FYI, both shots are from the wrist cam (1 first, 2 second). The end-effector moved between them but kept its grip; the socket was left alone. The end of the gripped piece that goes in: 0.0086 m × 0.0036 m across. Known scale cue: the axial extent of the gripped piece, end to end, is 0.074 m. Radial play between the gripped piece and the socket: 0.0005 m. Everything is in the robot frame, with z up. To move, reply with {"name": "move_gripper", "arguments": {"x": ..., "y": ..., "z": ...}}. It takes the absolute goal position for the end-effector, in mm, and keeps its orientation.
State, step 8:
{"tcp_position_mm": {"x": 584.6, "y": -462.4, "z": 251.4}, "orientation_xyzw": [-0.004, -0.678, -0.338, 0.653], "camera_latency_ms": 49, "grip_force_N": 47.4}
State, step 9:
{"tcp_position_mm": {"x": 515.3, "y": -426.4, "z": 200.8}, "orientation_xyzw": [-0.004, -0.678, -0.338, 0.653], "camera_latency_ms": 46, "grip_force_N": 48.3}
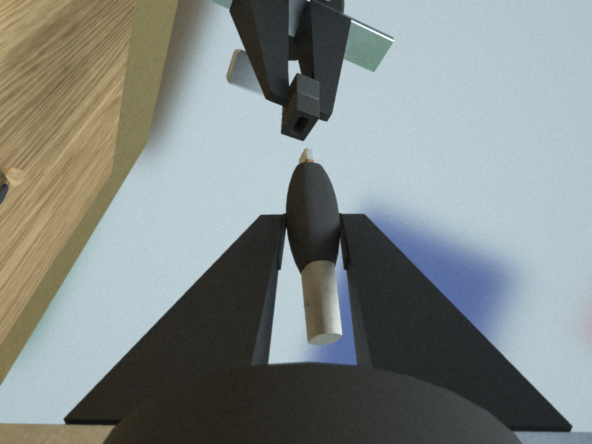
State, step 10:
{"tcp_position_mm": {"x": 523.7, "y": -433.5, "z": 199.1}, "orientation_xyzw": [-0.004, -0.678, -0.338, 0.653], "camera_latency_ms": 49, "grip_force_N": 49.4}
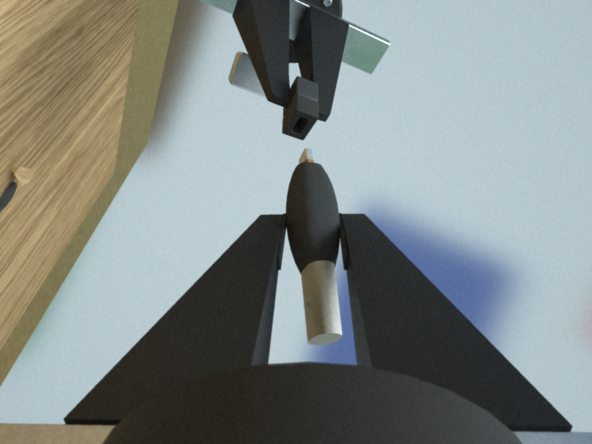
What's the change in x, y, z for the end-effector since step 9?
{"x": 8.4, "y": -7.1, "z": -1.7}

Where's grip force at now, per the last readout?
49.4 N

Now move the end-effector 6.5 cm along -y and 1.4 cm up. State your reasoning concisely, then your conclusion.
Now at {"x": 523.7, "y": -433.5, "z": 199.1}
Move by {"x": 0.0, "y": -65.0, "z": 14.0}
x: 523.7 + 0.0 = 523.7
y: -433.5 - 65.0 = -498.5
z: 199.1 + 14.0 = 213.1
=> {"name": "move_gripper", "arguments": {"x": 523.7, "y": -498.5, "z": 213.1}}
